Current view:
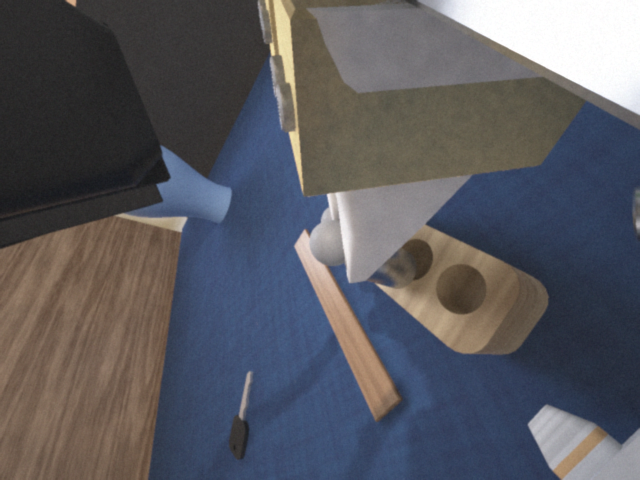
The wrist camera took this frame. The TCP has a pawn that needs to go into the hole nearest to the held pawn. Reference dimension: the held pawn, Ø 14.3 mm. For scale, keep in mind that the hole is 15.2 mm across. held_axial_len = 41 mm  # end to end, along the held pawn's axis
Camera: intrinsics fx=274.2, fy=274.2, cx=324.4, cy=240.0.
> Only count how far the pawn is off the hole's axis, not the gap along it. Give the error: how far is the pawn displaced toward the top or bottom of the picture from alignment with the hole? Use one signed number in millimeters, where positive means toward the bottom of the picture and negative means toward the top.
+5.0 mm
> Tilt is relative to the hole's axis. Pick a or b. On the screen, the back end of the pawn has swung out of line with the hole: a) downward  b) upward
b
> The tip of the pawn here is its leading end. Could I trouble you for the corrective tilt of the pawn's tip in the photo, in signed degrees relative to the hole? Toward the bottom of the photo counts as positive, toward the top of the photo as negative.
-3°
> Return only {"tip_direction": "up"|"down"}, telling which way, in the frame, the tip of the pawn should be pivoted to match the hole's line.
{"tip_direction": "up"}
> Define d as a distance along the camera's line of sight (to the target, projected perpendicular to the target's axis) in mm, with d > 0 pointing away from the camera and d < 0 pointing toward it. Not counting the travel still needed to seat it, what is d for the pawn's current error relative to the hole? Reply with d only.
2.5
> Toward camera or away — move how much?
2.5 mm toward the camera.
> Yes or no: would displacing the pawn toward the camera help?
Yes
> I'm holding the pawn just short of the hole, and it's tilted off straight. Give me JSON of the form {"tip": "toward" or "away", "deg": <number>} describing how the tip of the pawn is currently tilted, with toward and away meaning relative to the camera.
{"tip": "away", "deg": 5}
